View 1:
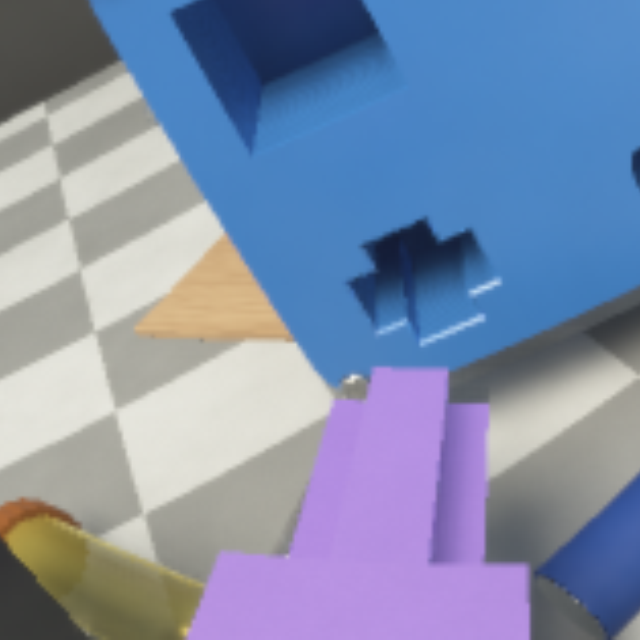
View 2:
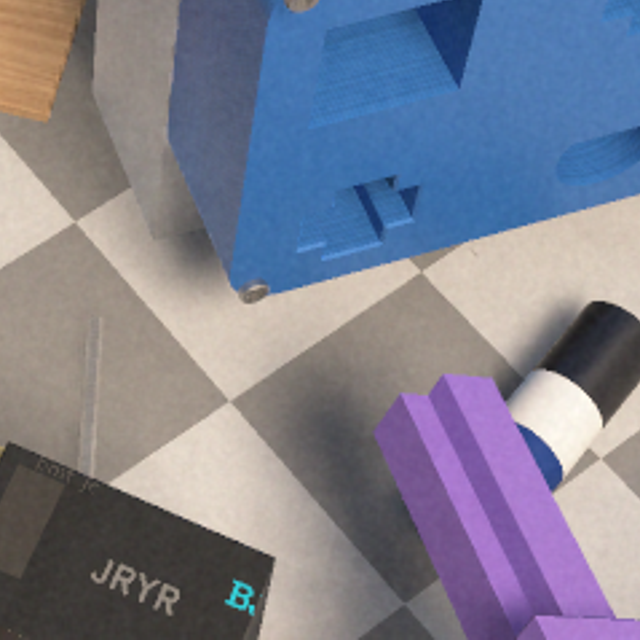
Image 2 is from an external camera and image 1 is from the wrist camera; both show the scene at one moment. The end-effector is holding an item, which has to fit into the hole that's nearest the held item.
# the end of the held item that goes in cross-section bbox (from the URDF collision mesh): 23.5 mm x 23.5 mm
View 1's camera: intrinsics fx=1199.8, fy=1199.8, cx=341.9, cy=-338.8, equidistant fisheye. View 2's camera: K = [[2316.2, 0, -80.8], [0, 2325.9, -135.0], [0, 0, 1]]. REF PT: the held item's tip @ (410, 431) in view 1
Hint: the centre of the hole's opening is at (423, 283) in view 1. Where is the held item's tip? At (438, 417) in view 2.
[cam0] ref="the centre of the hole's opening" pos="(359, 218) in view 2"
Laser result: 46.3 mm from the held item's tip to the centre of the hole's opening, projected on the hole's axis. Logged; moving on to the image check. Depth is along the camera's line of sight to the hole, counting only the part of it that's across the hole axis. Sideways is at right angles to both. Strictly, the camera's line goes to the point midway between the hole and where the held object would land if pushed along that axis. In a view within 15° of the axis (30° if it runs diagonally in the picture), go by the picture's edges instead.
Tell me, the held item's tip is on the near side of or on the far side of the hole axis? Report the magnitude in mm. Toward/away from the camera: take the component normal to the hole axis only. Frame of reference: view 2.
near side, 4 mm
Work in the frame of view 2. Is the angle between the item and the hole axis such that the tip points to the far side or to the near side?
far side
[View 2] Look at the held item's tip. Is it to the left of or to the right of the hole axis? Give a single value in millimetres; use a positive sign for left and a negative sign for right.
3
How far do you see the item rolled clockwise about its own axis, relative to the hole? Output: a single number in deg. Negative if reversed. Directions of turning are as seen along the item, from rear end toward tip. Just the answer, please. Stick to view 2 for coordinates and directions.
25
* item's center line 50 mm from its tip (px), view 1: (379, 633)
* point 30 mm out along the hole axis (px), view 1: (435, 374)
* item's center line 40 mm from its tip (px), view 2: (525, 596)
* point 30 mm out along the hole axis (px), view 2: (421, 344)
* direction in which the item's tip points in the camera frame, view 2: [-0.21, -0.61, 0.77]
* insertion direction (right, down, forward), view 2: [-0.28, -0.72, 0.64]
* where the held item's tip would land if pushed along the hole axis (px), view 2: (341, 216)
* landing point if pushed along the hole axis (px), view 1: (396, 282)
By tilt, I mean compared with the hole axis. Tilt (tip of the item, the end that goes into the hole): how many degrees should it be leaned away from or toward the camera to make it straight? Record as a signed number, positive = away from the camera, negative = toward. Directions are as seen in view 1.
-8°
